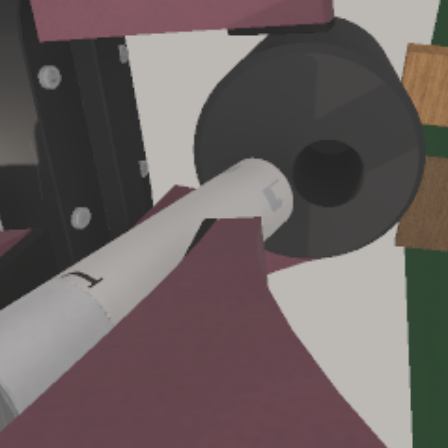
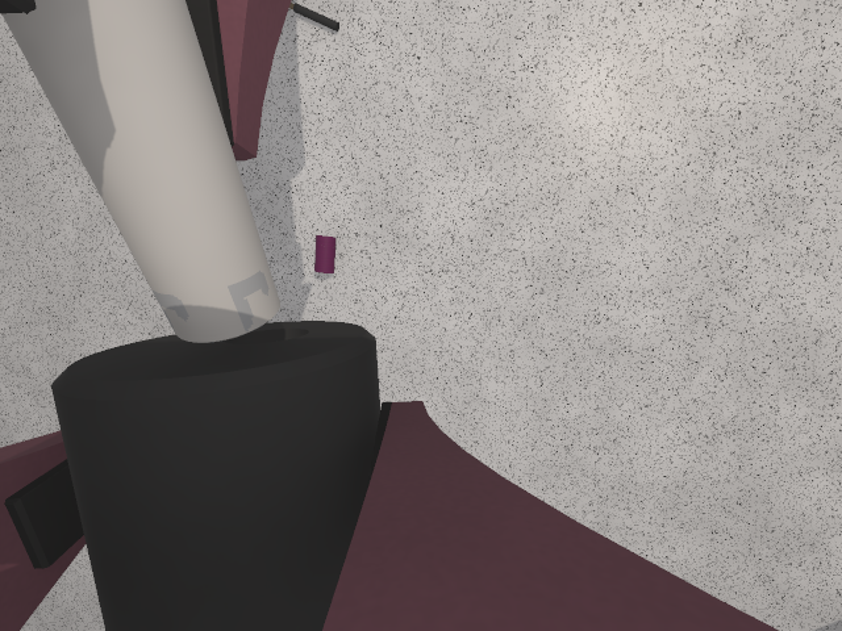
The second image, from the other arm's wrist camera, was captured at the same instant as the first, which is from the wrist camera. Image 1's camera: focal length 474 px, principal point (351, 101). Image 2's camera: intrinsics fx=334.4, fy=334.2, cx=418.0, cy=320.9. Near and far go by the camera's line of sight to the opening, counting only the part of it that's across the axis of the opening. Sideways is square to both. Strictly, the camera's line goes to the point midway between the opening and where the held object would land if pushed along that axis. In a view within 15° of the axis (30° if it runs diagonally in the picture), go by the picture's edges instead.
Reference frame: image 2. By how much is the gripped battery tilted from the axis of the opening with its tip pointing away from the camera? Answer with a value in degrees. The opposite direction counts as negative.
+22

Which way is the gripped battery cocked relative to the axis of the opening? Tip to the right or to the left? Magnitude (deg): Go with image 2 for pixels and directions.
Right, 11°

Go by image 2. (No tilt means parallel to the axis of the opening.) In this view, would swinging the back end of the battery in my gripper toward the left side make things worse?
Yes

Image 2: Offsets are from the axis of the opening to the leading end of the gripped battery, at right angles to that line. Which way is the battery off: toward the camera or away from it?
Toward the camera, 11.7 mm.
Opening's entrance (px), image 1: (328, 174)
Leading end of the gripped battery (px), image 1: (261, 192)
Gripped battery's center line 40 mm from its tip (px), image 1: (70, 339)
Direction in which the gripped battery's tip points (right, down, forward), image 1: [0.39, -0.26, 0.89]
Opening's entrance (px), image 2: (268, 335)
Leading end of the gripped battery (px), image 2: (231, 316)
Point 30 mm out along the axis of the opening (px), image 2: (248, 168)
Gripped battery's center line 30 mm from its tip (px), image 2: (125, 63)
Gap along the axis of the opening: 5.5 mm
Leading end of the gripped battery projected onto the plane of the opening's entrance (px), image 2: (235, 351)
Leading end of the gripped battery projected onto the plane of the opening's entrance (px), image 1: (265, 180)

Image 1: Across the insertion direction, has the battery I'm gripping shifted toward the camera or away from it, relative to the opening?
It has shifted away from the camera.

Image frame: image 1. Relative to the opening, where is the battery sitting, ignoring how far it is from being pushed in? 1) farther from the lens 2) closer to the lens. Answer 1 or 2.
1
